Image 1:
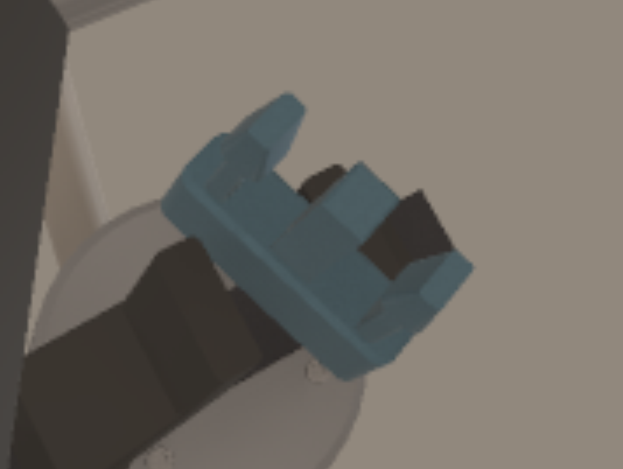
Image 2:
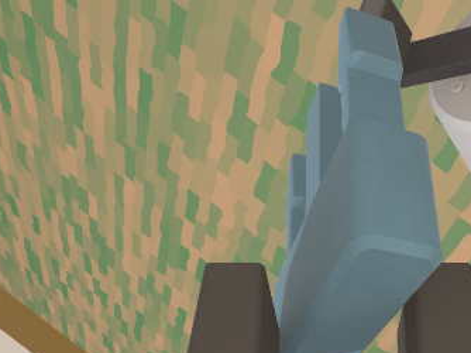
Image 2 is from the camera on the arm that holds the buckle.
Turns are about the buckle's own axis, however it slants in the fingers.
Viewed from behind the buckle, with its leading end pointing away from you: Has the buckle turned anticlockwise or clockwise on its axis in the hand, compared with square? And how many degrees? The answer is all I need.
Clockwise, 20°
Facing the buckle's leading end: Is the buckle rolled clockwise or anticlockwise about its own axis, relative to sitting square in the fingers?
Anticlockwise
